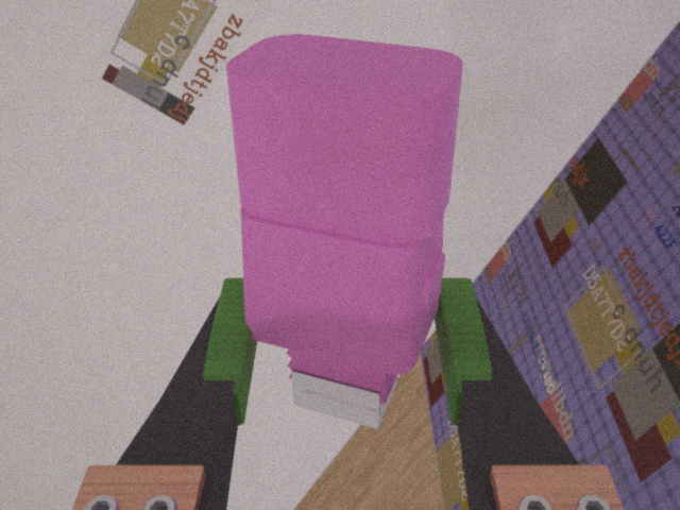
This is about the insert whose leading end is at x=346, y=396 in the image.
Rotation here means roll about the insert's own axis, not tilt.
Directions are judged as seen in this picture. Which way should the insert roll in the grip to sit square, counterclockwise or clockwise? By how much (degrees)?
Counterclockwise, 20°

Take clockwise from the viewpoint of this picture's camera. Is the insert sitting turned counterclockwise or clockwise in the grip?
Clockwise

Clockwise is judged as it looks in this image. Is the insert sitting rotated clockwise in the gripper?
Yes
